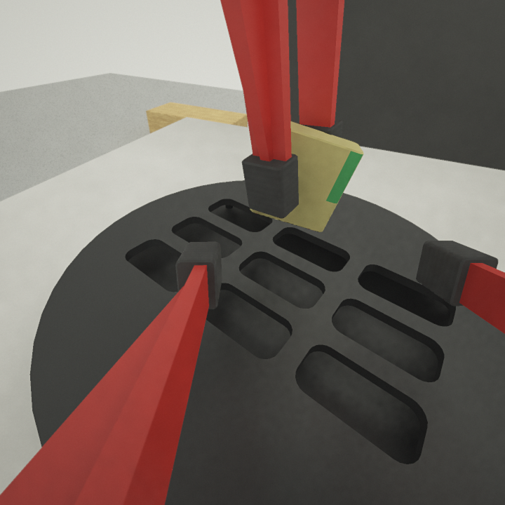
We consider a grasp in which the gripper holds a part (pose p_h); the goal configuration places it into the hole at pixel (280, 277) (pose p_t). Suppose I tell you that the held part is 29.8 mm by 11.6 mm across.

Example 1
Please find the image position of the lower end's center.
x=286, y=215
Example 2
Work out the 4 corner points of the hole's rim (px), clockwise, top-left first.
x=233, y=269, x=259, y=248, x=329, y=285, x=308, y=313
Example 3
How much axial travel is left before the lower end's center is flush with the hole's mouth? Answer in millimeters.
24 mm
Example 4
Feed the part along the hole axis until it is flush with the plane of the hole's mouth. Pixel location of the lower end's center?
x=279, y=260
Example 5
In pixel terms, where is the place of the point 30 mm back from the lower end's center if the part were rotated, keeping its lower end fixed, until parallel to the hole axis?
x=298, y=137
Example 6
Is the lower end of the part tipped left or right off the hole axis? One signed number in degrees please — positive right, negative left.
-12.3
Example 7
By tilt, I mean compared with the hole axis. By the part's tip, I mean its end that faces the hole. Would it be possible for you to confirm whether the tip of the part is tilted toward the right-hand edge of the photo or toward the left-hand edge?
It is tilted toward the left-hand edge.
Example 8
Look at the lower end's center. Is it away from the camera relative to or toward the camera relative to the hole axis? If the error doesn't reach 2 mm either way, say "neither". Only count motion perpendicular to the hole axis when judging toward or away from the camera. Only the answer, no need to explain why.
away
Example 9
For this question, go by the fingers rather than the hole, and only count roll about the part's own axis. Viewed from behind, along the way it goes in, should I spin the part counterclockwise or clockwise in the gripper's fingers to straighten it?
clockwise
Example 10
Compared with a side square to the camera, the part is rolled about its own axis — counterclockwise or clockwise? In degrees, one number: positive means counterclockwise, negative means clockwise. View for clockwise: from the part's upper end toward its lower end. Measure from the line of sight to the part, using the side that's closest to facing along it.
10.8
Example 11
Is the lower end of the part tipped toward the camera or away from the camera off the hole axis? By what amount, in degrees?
toward, 3.9°
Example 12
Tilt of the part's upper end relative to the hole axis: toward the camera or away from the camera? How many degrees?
away, 3.9°
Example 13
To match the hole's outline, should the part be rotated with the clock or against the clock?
with
